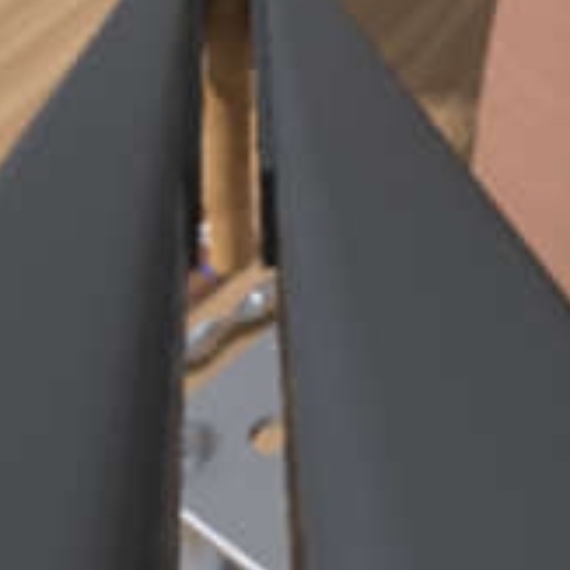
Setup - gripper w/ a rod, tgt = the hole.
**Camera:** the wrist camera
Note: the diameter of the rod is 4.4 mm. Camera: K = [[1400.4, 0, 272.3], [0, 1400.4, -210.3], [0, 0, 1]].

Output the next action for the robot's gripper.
Swing the rod's top 10 degrees left, pivoting on its tip. Shift the rod 4.7 mm farther from the camera. Then push it straight in.
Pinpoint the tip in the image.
[231, 260]
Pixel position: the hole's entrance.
[273, 432]
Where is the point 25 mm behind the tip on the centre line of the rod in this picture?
[228, 42]
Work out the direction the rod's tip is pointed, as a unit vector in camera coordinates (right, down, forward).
[0.00, 0.94, 0.33]
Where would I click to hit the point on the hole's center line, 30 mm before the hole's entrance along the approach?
[223, 208]
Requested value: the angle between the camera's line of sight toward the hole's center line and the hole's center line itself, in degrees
47 degrees
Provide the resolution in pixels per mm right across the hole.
9.1
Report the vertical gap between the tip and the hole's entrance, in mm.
27.0 mm
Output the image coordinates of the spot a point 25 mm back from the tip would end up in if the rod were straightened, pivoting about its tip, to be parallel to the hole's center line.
[183, 46]
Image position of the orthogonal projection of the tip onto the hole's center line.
[228, 231]
